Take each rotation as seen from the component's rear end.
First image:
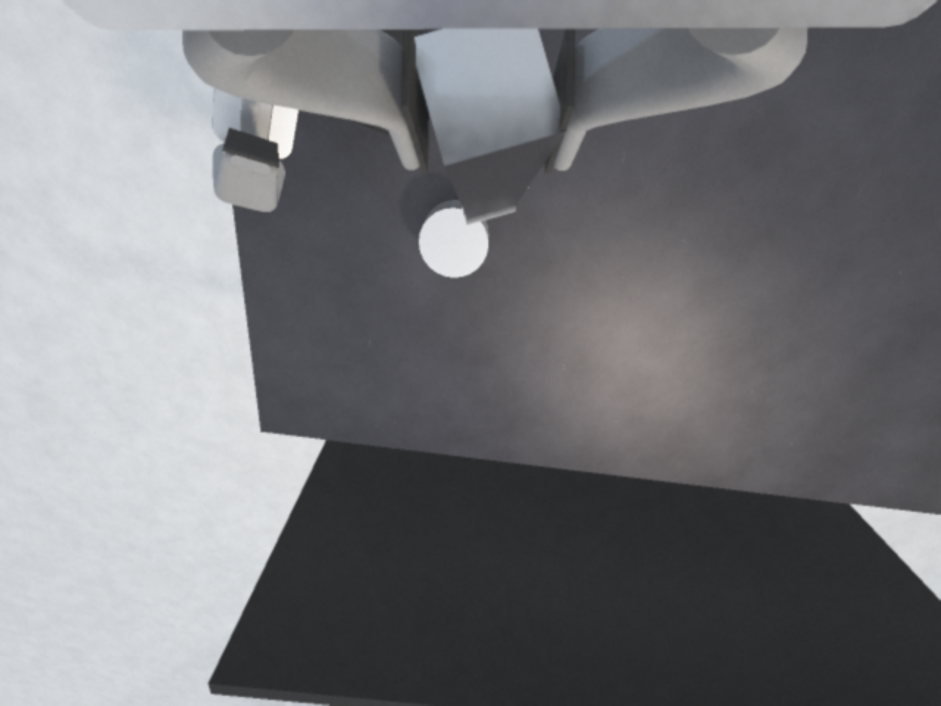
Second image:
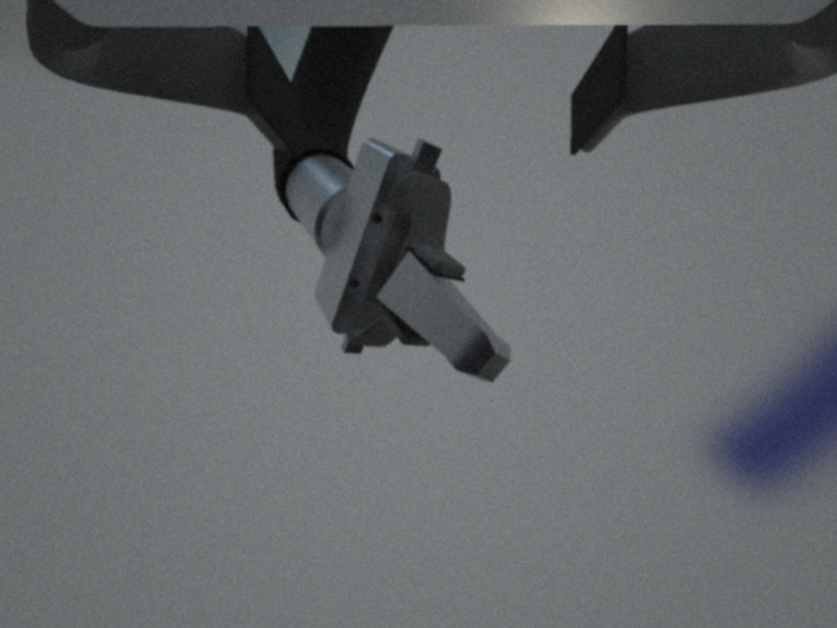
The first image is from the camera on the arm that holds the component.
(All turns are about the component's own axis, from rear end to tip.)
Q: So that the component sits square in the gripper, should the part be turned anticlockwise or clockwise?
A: clockwise
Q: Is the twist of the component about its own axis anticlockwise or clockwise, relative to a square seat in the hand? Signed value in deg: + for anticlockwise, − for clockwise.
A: 16.6
